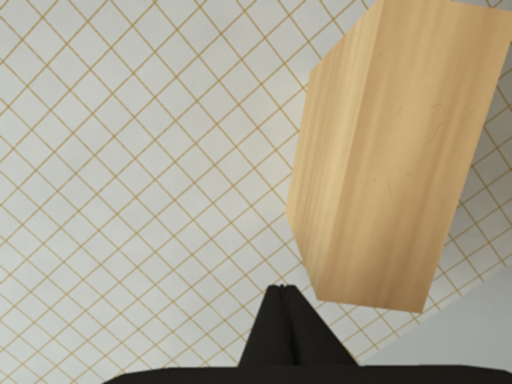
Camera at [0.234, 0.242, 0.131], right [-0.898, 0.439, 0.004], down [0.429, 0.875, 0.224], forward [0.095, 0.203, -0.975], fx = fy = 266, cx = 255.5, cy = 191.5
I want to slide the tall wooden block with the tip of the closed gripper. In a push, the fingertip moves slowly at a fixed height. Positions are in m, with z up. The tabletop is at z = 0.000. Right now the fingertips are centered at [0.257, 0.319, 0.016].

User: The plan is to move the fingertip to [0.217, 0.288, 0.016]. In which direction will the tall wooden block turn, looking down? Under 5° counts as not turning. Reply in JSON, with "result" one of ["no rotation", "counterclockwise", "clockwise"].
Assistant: {"result": "counterclockwise"}

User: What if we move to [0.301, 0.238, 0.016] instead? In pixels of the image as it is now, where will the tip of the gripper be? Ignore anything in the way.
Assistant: [115, 190]

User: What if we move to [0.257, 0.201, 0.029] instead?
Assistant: [145, 52]

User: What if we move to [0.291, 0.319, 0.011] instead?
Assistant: [222, 315]

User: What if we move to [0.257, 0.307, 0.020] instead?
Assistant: [271, 280]
